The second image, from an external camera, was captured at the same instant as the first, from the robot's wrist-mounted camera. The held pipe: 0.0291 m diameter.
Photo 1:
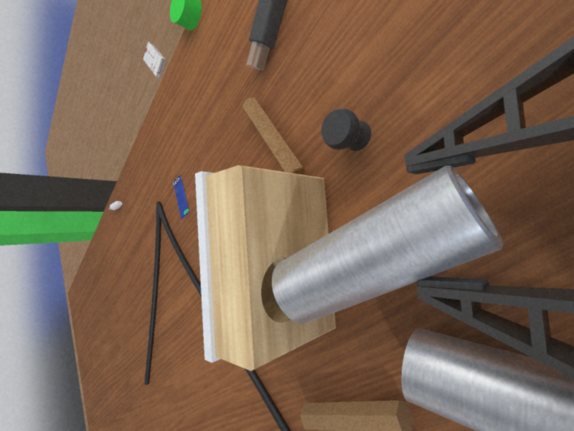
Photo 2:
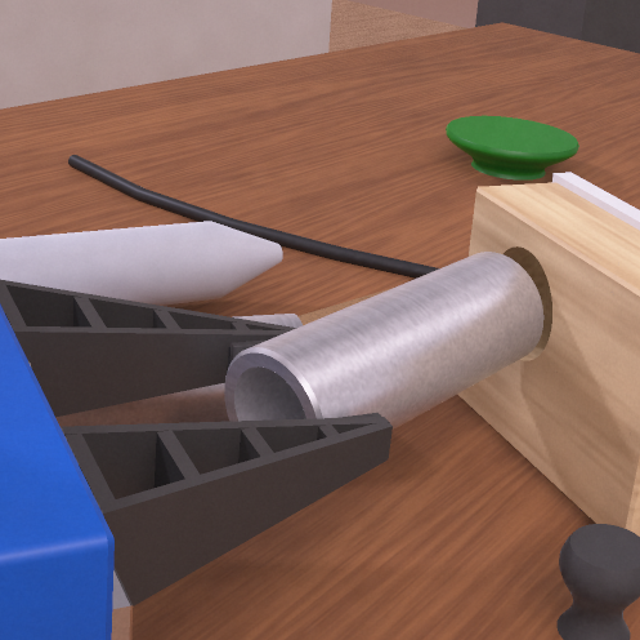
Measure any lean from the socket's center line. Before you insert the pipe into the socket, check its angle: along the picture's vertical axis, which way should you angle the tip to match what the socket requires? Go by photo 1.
Up

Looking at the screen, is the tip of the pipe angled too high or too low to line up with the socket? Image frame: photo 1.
Too low

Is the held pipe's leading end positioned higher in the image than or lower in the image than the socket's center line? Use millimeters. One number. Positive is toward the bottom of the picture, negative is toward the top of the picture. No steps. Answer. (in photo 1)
0

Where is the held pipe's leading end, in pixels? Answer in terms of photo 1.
(296, 290)

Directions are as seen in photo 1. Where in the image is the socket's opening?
(284, 289)

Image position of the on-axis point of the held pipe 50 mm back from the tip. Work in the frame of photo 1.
(393, 243)

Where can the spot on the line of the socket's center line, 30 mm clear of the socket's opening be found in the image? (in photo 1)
(339, 295)

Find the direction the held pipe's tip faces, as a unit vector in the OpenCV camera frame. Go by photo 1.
[-0.67, 0.47, 0.57]

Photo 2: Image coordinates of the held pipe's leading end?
(496, 307)

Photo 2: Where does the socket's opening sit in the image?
(520, 303)

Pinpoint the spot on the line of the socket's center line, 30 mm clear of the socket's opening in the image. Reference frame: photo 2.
(417, 316)

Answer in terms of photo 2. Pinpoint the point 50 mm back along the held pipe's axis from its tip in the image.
(364, 371)

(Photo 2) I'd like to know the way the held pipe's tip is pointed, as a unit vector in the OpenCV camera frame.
[0.58, -0.30, 0.76]

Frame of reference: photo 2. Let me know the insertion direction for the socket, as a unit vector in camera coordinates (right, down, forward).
[0.84, -0.11, 0.52]

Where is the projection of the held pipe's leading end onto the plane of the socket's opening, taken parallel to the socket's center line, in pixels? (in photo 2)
(520, 304)

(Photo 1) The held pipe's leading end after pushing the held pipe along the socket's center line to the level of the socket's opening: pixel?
(284, 289)

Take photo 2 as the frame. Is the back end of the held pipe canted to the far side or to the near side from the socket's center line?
near side

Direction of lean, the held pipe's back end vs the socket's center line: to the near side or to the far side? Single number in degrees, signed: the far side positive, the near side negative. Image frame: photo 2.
-20
